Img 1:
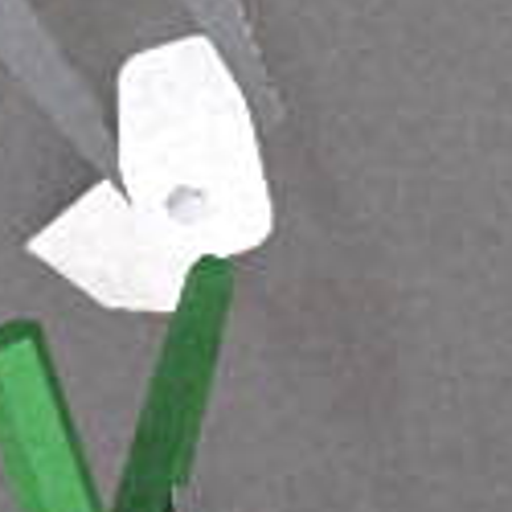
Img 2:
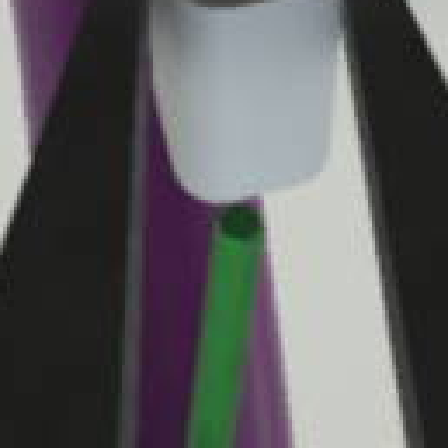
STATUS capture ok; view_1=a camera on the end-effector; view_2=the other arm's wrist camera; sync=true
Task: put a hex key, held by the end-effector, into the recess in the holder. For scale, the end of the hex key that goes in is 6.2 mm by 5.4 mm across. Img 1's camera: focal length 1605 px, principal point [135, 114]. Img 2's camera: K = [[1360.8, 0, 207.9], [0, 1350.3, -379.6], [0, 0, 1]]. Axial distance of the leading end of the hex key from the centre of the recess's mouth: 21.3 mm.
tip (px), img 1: [211, 273]
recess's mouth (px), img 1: [187, 207]
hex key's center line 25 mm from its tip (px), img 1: [188, 358]
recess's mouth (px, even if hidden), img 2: [223, 119]
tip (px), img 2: [241, 219]
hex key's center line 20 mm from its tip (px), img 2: [226, 326]
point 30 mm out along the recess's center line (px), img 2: [222, 258]
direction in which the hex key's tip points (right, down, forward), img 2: [0.09, -0.90, -0.44]
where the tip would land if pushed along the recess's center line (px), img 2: [243, 118]
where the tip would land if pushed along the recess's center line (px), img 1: [202, 200]
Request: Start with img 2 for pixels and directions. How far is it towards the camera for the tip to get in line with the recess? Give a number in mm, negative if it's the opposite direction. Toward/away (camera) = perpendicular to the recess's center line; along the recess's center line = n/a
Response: 0.3
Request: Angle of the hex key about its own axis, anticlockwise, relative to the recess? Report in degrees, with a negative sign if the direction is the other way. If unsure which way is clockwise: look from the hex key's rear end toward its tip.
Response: -1
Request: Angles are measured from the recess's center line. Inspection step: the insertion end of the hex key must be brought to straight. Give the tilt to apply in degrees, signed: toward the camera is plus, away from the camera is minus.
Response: 10°
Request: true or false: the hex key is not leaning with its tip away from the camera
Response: false
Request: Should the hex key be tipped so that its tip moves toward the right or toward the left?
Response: Its tip should move toward the left.
